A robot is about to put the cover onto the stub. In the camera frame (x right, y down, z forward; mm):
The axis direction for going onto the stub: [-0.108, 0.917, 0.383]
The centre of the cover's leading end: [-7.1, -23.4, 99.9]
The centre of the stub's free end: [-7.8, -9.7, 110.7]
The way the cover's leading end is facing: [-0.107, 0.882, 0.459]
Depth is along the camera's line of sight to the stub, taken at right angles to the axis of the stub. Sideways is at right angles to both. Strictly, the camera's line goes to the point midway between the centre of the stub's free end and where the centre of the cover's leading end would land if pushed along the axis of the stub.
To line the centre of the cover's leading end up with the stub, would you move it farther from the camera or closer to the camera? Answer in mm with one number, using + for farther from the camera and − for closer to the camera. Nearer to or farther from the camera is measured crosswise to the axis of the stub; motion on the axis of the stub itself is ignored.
4.7
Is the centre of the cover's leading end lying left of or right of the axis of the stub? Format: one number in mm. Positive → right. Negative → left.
-1.3
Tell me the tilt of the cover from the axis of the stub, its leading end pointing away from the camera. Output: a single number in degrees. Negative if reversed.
5
